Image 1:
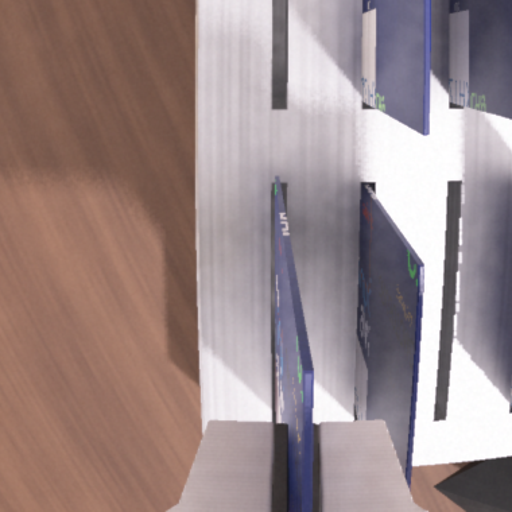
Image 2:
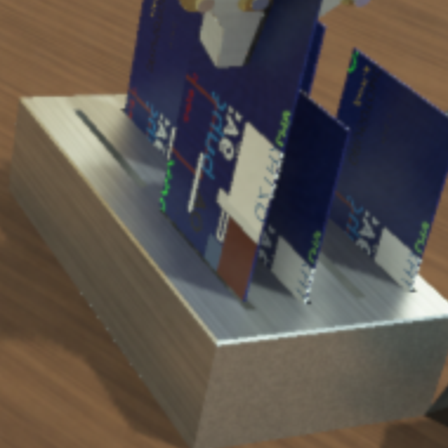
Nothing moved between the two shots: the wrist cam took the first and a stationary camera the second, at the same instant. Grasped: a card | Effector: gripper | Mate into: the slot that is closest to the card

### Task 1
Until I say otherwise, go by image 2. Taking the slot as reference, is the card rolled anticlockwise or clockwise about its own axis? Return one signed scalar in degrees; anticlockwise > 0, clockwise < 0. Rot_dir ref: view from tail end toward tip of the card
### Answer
0
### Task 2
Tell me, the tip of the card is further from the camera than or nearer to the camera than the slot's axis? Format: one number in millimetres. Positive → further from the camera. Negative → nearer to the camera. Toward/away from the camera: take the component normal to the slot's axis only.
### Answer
2.0
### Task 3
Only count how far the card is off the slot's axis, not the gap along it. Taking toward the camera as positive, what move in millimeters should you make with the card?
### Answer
2.0 mm
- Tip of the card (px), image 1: (277, 302)
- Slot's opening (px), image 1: (278, 314)
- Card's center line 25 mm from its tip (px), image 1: (281, 353)
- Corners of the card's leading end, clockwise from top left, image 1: (274, 182), (279, 182), (280, 409), (275, 409)
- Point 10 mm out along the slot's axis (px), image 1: (279, 332)
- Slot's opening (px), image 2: (204, 256)
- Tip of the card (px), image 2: (200, 251)
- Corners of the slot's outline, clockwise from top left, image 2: (158, 209), (168, 209), (256, 309), (246, 310)
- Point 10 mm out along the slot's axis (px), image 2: (211, 226)
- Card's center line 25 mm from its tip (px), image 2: (217, 173)
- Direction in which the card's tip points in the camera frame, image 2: [-0.18, 0.85, 0.50]
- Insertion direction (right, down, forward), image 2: [-0.16, 0.85, 0.50]
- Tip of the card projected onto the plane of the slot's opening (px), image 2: (199, 252)
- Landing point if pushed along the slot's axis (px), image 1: (277, 302)
